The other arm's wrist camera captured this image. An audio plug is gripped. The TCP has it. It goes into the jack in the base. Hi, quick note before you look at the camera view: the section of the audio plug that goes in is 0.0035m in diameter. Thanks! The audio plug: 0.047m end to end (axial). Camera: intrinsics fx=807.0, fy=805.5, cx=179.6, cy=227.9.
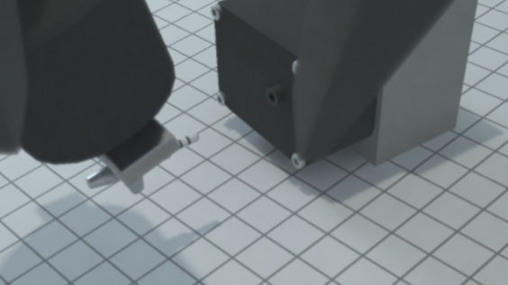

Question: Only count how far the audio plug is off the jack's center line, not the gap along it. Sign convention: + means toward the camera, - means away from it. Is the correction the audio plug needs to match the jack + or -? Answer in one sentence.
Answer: The correction is -.

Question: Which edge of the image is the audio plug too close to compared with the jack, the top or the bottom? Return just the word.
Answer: bottom

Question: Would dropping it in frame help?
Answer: No

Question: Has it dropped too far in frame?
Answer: Yes
